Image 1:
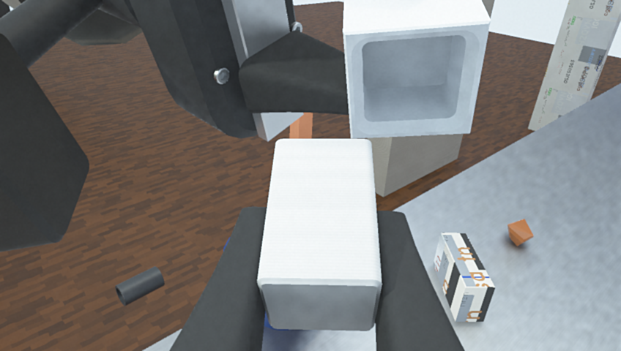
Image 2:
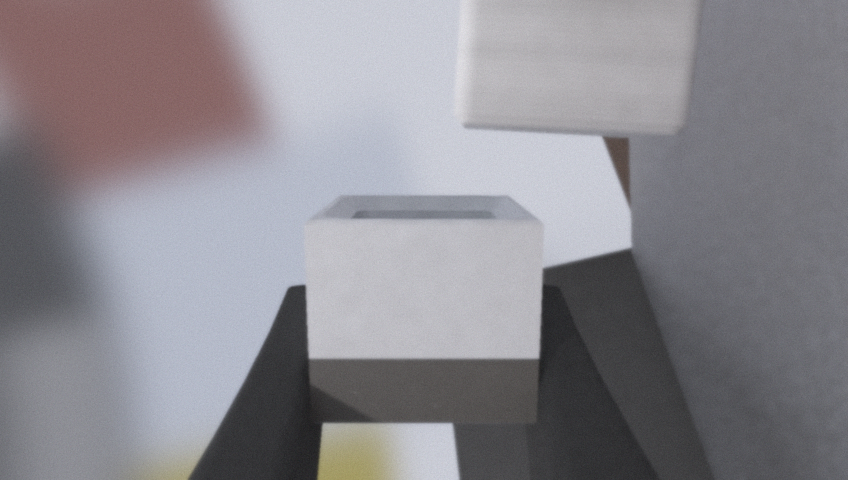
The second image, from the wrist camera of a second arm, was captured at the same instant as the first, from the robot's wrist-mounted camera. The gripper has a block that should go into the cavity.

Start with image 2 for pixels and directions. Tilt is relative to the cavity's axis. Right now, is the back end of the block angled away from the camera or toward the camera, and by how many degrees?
Away from the camera, 2 degrees

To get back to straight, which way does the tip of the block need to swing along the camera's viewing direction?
Away from the camera

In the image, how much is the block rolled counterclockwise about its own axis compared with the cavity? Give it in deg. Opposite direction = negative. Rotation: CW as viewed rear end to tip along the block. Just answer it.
-5
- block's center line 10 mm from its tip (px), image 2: (565, 22)
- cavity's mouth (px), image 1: (412, 88)
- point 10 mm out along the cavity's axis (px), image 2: (423, 127)

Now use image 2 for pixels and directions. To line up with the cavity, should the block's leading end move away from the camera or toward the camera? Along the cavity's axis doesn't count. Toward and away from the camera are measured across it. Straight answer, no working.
away

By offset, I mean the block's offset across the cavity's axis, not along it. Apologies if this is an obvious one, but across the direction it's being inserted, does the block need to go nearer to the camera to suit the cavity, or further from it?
further
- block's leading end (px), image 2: (555, 131)
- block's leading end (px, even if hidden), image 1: (324, 168)
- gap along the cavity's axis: 9.6 mm
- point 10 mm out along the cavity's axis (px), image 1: (417, 118)
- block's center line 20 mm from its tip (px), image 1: (321, 250)

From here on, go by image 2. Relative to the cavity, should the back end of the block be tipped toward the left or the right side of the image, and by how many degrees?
Toward the left side, 3 degrees

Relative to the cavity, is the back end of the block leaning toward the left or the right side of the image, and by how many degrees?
Toward the right side, 3 degrees
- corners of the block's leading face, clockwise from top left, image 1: (279, 139), (368, 139), (363, 194), (286, 194)
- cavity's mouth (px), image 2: (423, 205)
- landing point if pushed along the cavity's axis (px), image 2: (551, 229)

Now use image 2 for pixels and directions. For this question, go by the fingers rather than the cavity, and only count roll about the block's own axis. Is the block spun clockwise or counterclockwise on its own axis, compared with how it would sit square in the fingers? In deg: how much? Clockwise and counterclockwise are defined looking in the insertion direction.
2° counterclockwise
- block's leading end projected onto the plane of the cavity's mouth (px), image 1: (326, 139)

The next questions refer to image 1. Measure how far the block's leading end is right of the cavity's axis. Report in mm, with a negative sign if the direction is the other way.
-18.6
